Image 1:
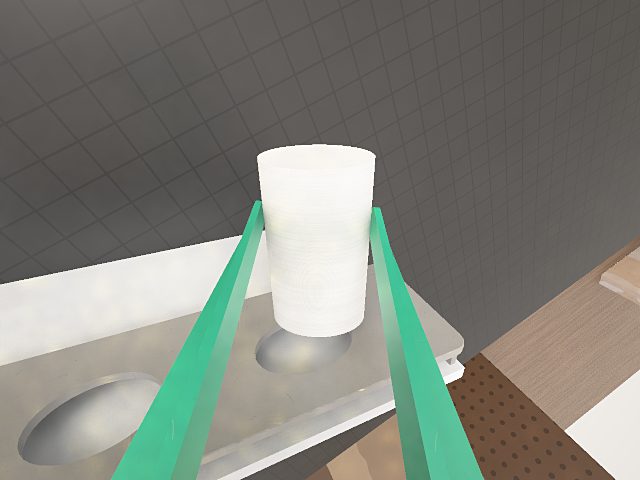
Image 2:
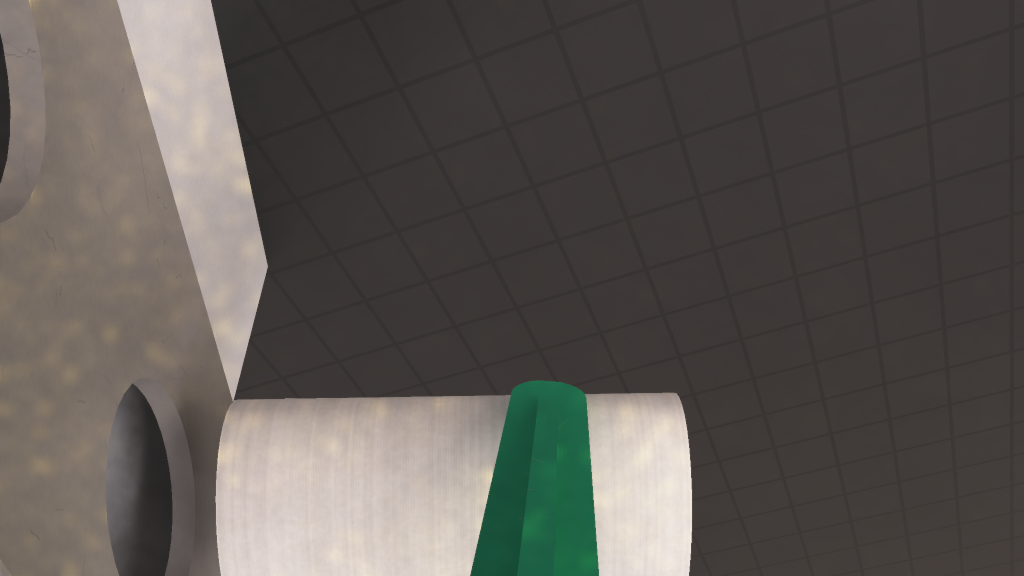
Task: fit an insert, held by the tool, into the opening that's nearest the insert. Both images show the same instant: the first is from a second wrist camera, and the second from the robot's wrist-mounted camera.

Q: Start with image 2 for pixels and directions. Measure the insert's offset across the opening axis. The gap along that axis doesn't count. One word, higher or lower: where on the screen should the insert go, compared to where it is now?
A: higher
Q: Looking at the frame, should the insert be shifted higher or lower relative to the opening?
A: Higher
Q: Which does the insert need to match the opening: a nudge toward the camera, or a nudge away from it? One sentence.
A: It needs a nudge toward the camera.
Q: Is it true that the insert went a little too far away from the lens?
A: Yes
